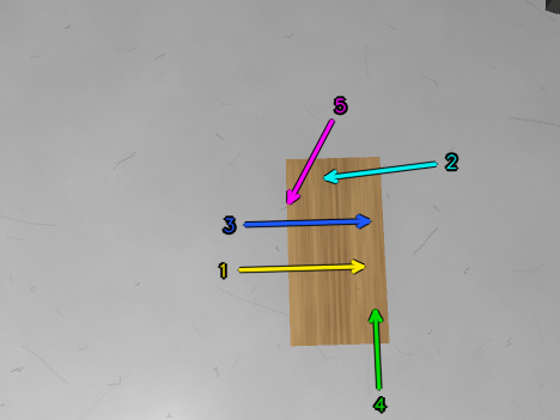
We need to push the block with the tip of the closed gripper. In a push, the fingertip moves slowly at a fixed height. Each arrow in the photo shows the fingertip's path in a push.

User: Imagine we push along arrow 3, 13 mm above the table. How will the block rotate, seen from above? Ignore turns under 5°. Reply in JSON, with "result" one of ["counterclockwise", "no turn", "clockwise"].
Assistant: {"result": "clockwise"}
